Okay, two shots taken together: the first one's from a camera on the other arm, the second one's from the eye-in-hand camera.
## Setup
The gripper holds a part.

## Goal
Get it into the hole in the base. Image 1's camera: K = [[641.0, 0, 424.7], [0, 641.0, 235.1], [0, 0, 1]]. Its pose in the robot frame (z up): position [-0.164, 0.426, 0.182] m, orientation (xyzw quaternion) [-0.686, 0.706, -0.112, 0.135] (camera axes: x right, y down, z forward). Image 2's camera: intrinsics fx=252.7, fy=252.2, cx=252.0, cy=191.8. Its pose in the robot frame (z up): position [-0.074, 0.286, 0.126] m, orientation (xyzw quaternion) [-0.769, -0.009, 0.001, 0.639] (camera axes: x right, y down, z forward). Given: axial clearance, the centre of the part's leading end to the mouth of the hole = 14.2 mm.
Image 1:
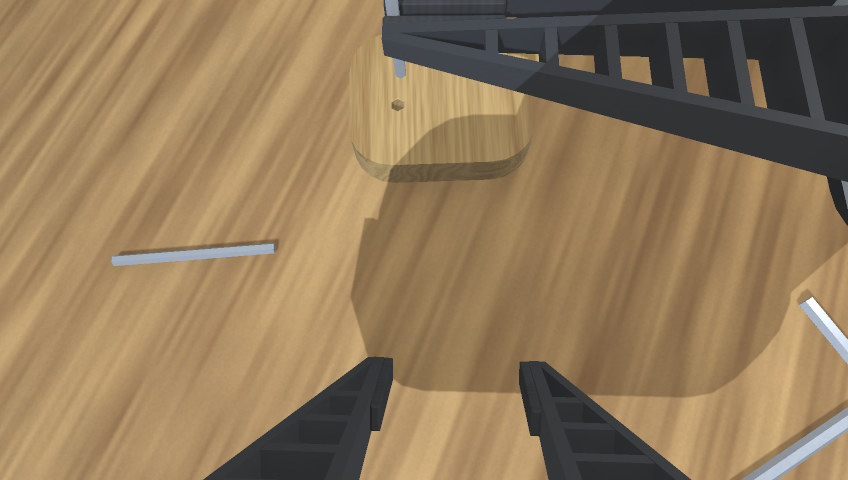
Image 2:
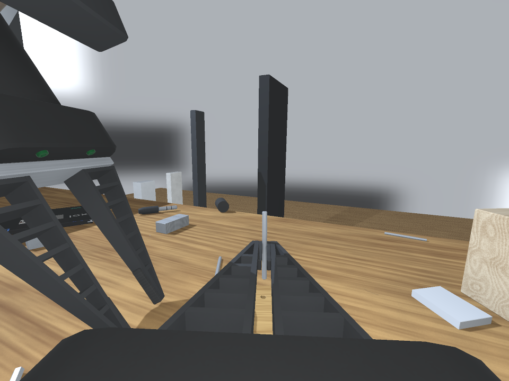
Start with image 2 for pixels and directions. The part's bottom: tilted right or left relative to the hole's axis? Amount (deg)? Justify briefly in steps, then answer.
Bottom at [264, 278]
30 mm back along its center line: [264, 234]
If it were straight, that would be at [265, 234]
The difference has a component of 0.6 px left
At about 1.62 px/mm, that's 0.6 / 1.62 = 0.4 mm
Its top leans asin(0.4 / 30) = 1° that way, so its bottom points right
Final answer: 1 degree right

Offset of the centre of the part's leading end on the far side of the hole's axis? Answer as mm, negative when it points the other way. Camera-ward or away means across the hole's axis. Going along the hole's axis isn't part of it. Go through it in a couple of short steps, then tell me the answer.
Image 2: bottom at [264, 278], hole at [263, 296]
Image 1: bottom at [400, 73], hole at [397, 104]
Let g be the gap along the axis, d the offset away from image 2's camera, and s the offset to the right in image 2
s ≈ 0.3 mm
In image 2 it looks 10.8 mm out along the axis: 0.84 g + 0.55 d = 10.8
In image 1 it looks 1.9 mm across the axis (right is positive): -0.99 d + 0.16 s = 1.9
Solving: g = 14.1 mm, d = -1.9 mm
Final answer: -1.9

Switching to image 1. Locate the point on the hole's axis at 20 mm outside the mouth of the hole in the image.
[391, 61]

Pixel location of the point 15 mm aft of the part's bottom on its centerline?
[396, 37]

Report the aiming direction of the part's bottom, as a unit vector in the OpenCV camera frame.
[0.04, 0.33, 0.94]

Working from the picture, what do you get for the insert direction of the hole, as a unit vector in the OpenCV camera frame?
[0.04, 0.34, 0.94]

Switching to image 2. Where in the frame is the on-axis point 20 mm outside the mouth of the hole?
[263, 268]

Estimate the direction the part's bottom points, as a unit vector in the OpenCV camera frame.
[0.00, 0.98, 0.18]

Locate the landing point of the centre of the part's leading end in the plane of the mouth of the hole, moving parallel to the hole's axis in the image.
[263, 298]

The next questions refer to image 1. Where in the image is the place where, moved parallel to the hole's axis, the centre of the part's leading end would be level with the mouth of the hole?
[404, 103]

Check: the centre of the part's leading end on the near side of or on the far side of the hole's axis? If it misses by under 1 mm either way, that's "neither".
neither
